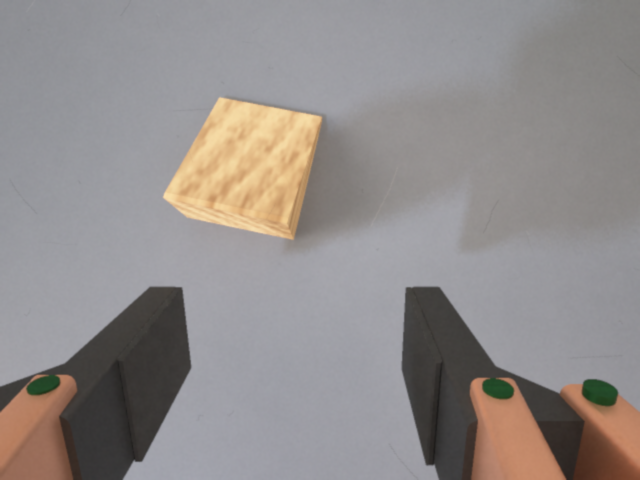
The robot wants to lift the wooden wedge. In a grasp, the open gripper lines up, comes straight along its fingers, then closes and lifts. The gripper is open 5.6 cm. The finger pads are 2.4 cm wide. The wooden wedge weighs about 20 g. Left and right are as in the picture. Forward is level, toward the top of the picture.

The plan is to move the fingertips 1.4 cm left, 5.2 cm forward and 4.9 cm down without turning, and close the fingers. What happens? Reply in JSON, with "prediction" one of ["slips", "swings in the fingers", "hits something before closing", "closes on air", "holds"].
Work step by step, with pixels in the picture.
Open fingertips: [200, 197] and [342, 196]
Their height above the table: 0.4 cm
Way in: a finger hits the wooden wedge at [180, 201].
Answer: {"prediction": "hits something before closing"}
